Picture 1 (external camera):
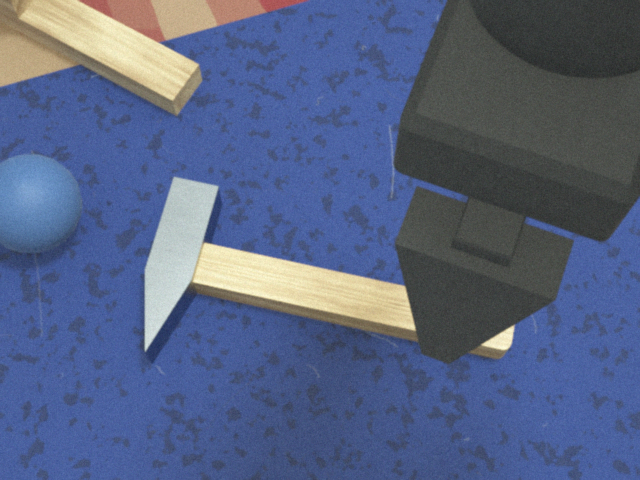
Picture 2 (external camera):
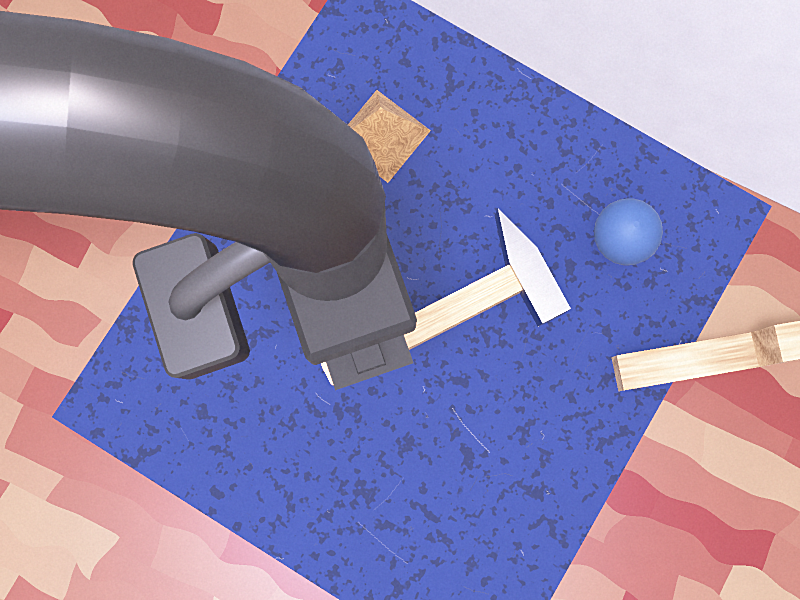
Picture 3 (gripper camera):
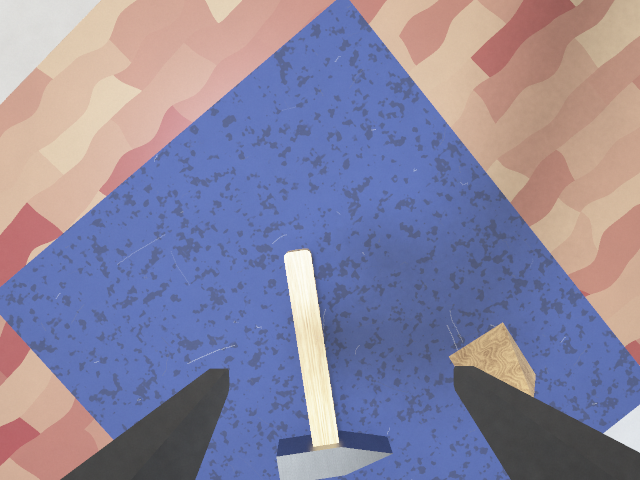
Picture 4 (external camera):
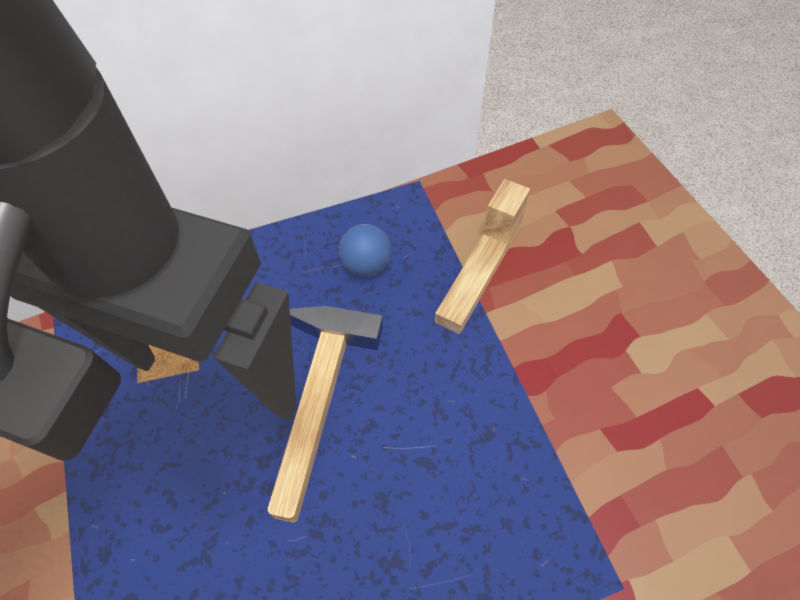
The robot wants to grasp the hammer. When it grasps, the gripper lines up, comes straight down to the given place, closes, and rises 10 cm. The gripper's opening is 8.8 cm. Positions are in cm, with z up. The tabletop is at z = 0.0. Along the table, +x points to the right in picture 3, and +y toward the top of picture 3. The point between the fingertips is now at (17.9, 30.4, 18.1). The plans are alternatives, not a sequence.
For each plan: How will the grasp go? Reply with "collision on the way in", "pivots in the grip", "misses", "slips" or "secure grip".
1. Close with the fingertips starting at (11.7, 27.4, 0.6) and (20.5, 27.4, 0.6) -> pivots in the grip
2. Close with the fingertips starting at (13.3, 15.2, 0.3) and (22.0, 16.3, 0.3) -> collision on the way in
